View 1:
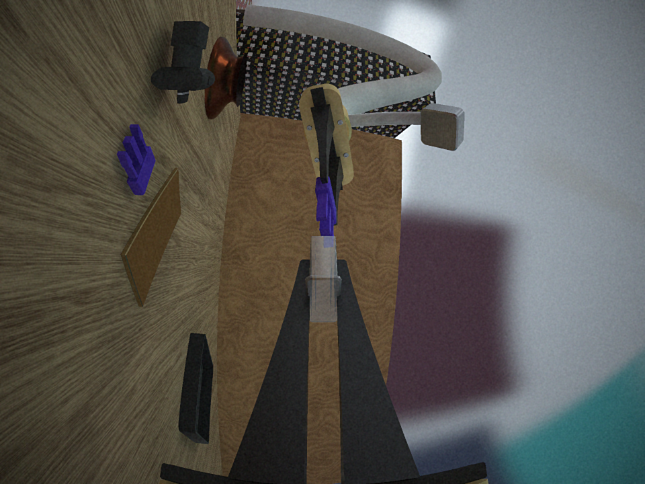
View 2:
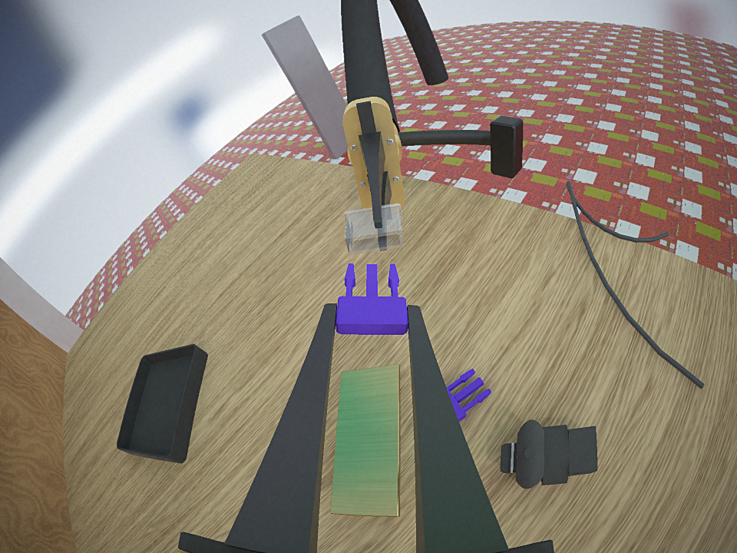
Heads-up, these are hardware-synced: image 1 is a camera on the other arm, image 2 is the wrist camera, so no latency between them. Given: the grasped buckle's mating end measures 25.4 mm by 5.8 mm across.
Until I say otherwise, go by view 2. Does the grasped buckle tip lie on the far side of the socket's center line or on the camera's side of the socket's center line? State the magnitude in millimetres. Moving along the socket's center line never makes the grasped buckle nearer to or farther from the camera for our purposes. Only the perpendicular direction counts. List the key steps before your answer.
View 2: tip at (371,268), socket at (375,242)
View 1: tip at (325,233), socket at (323,258)
Let g be the gap along the axis, d the offset away from view 2's camera, and s the offset to the right in view 2
s ≈ -2.1 mm
In view 2 it looks 12.3 mm out along the axis: 0.6 g + 0.8 d + 0.01 s = 12.3
In view 1 it looks 14.6 mm out along the axis: 0.73 g - 0.1 d + 0.68 s = 14.6
Solving: g = 21.8 mm, d = -1.0 mm
So: 1.0 mm to the camera's side

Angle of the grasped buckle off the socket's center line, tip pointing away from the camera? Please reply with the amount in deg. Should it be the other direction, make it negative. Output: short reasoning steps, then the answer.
If it were straight, the grasped buckle would be seen about 41° from end-on
It's seen about 39° from end-on
Its back end leans 41 - 39 = 2° towards the camera, so its tip points away from the camera
So: 2

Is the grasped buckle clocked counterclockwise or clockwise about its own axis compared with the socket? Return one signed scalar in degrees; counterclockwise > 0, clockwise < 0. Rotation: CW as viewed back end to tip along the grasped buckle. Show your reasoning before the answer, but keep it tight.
Across its tip, its midline runs from (348,267) to (395,268)
Matched to the socket, that would run from (349,271) to (394,264)
So it's rolled about 11° clockwise
So: -11
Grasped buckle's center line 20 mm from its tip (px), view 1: (325,211)
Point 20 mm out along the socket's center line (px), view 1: (322,232)
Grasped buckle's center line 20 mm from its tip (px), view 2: (371,296)
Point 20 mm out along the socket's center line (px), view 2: (376,267)
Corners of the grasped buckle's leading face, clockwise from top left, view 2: (348,263), (395,263), (394,272), (348,272)
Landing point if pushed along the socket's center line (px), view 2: (371,241)
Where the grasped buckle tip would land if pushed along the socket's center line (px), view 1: (325,261)

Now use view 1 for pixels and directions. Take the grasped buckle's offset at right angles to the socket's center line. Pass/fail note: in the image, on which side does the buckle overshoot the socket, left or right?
Right
